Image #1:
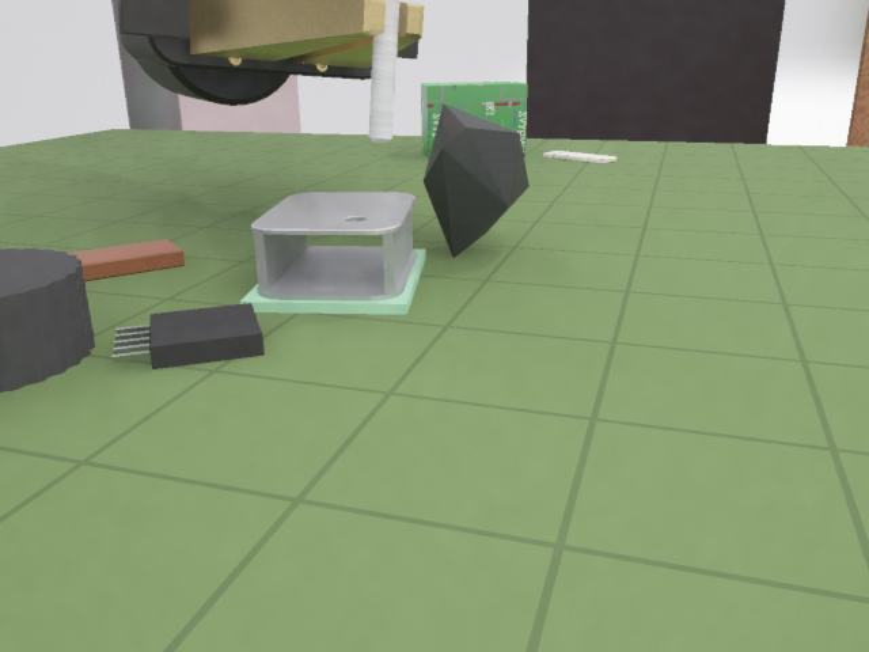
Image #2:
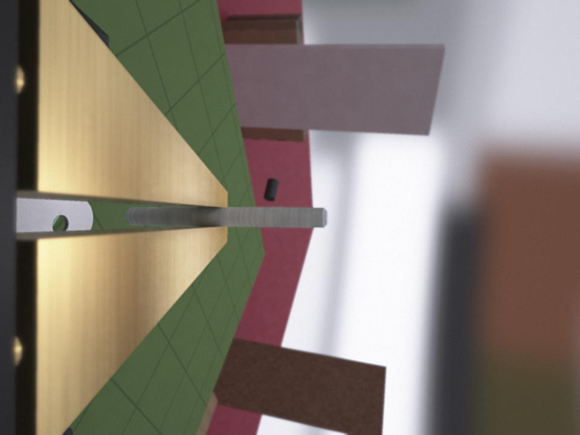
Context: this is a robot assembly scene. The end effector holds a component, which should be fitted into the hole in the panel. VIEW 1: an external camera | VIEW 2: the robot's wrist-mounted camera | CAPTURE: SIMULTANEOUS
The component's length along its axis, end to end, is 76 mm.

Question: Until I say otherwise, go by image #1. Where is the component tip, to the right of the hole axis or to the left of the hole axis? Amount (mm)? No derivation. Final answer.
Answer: 8.3 mm right

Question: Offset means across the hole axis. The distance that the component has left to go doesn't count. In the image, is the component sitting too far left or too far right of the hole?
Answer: Right

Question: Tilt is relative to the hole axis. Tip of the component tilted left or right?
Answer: Left

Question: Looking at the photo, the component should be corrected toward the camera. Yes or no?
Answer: No

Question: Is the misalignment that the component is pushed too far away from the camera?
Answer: No

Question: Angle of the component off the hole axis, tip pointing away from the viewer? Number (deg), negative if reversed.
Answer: -2

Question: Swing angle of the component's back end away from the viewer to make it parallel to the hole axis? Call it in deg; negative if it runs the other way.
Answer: -2

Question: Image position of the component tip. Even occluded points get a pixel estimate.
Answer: [380, 141]

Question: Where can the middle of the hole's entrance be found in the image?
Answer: [355, 218]

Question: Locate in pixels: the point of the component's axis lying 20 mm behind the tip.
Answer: [383, 69]

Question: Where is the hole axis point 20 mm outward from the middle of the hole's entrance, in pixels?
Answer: [352, 152]

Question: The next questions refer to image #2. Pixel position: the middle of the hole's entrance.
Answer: [60, 224]

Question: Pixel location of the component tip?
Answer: [129, 216]

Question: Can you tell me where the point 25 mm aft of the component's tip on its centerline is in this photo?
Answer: [189, 216]

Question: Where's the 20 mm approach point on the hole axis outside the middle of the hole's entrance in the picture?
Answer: [106, 230]

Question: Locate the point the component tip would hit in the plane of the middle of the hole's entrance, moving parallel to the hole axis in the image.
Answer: [77, 210]

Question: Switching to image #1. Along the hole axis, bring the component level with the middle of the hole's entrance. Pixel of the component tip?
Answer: [383, 221]

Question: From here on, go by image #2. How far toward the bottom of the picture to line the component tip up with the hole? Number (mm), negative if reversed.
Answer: 6.4
